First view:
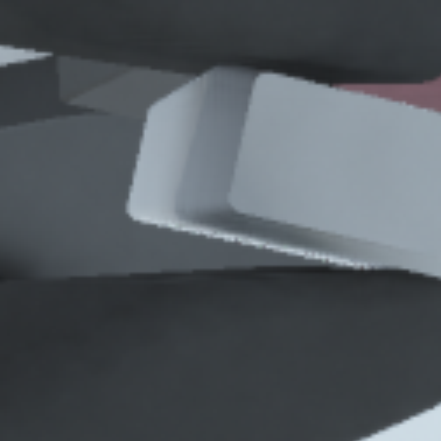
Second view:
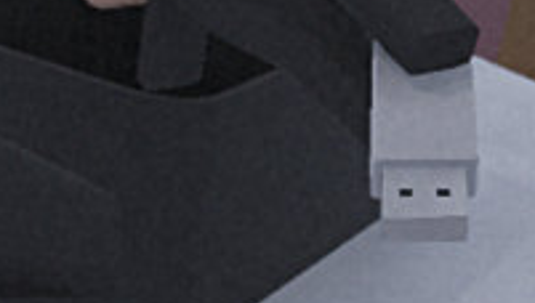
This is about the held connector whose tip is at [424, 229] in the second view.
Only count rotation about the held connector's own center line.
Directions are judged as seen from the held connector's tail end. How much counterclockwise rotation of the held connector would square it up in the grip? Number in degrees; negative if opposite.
12

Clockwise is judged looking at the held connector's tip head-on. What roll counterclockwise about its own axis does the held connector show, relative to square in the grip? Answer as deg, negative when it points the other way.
12

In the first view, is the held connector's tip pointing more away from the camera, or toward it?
away
